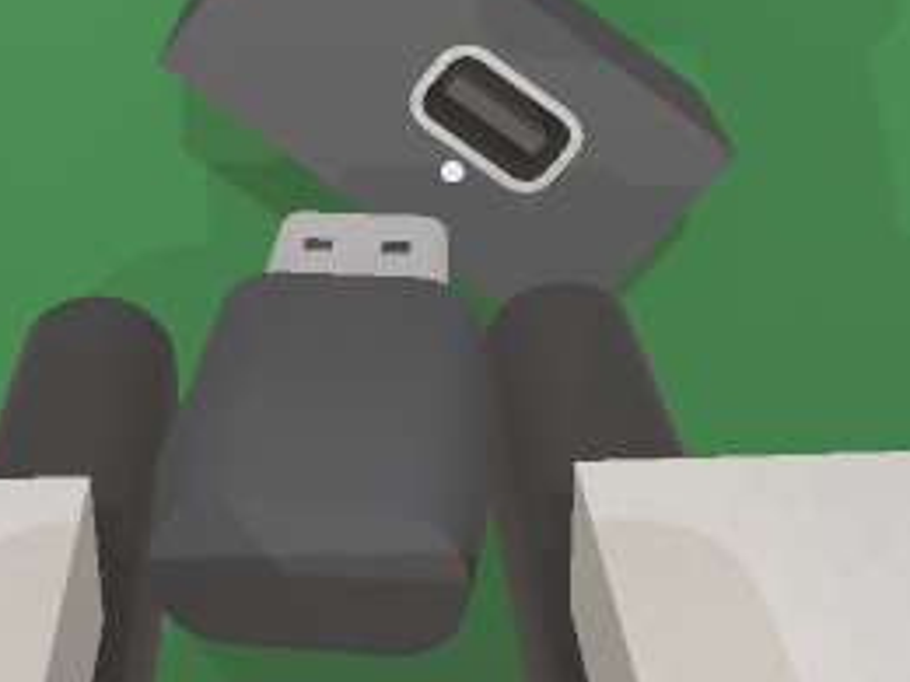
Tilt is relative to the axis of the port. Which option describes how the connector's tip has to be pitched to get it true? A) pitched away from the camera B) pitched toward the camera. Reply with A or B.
B
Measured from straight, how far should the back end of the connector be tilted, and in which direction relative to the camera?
3°, away from the camera
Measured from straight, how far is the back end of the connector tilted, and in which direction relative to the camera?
3°, toward the camera
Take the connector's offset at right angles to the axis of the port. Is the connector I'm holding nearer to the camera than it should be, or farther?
It's farther than it should be.
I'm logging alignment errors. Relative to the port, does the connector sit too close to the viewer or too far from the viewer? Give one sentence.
It sits too far from the viewer.
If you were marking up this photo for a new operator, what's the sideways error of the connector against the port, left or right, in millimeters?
Left, 11.7 mm
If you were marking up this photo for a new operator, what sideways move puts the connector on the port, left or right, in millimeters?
Right, 11.7 mm
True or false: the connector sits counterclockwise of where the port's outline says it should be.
True.
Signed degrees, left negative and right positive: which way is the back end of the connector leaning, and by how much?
-4°
